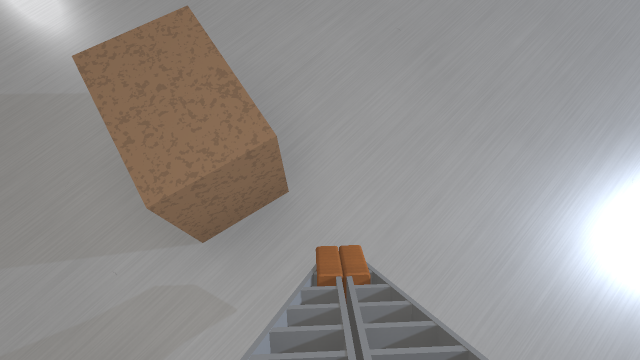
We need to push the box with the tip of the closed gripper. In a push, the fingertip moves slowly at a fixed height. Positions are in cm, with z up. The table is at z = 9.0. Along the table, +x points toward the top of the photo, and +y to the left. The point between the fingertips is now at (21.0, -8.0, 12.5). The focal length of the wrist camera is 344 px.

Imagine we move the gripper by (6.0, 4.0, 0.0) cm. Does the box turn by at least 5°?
Yes
